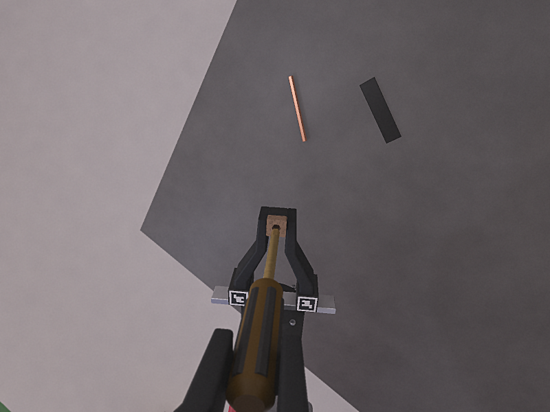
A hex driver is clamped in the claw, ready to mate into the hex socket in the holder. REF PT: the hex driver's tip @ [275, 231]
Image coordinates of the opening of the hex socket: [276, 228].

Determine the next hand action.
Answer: It's lined up and straight, so push it straight in.
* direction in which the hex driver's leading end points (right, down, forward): [0.07, -0.35, 0.93]
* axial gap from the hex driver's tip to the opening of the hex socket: 5 mm
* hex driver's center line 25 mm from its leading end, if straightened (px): [272, 249]
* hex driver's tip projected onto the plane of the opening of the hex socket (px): [276, 228]
